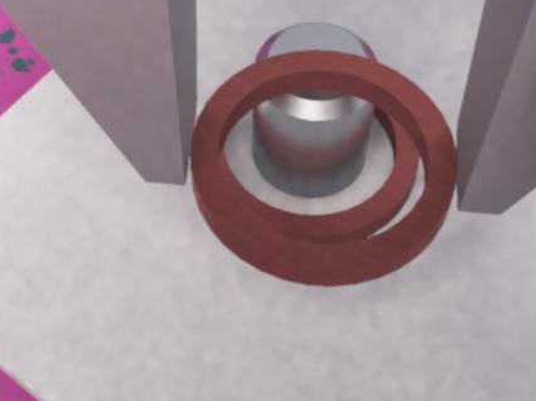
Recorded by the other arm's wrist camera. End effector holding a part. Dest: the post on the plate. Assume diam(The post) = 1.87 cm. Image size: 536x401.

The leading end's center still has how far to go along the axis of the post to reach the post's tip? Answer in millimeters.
2 mm

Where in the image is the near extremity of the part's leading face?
[309, 286]

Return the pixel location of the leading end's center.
[320, 171]

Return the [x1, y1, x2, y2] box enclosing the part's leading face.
[191, 70, 451, 287]

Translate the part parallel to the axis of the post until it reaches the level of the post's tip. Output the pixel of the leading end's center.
[319, 181]

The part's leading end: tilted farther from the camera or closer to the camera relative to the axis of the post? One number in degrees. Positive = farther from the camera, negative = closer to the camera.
-1

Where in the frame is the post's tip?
[317, 61]

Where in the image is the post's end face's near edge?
[313, 100]

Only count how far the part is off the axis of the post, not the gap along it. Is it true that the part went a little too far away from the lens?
No
